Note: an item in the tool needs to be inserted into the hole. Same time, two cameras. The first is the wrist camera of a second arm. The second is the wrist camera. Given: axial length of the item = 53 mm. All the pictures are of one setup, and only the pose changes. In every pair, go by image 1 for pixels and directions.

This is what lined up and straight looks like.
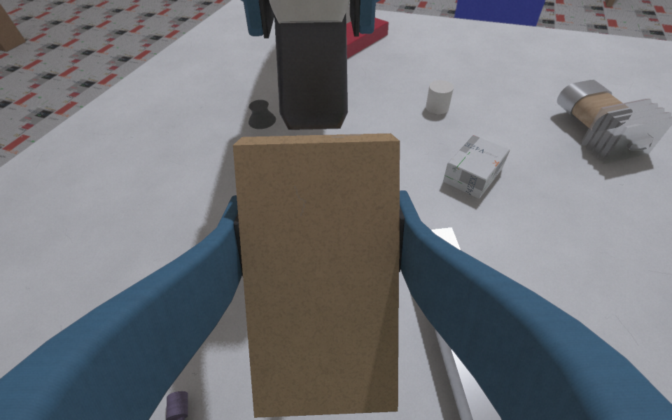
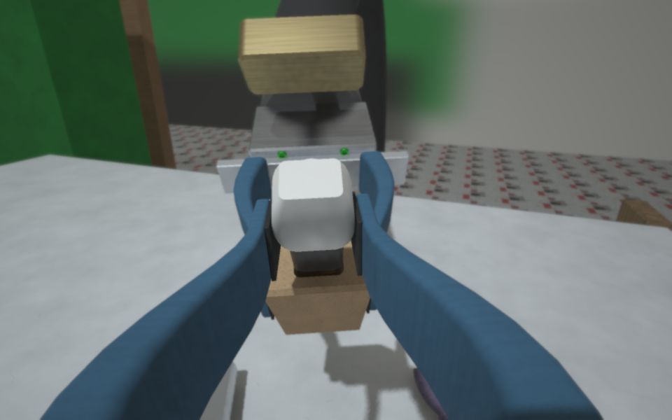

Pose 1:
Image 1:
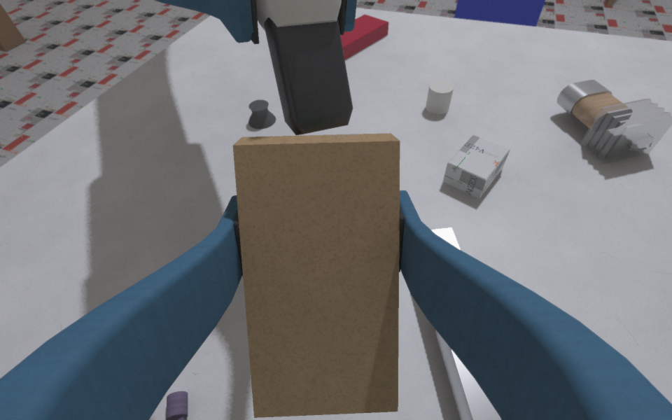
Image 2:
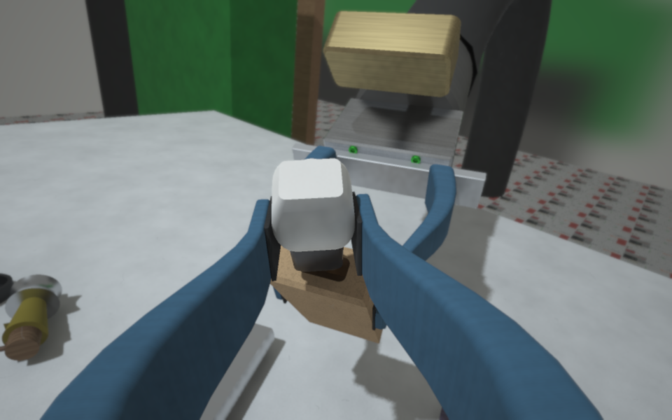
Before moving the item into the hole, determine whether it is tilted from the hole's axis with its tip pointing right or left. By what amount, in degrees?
9.4 deg right
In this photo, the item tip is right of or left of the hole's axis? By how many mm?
1.8 mm right
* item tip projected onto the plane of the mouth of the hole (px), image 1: (322, 135)
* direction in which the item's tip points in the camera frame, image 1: [0.19, 0.95, 0.24]
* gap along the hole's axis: 1.3 mm
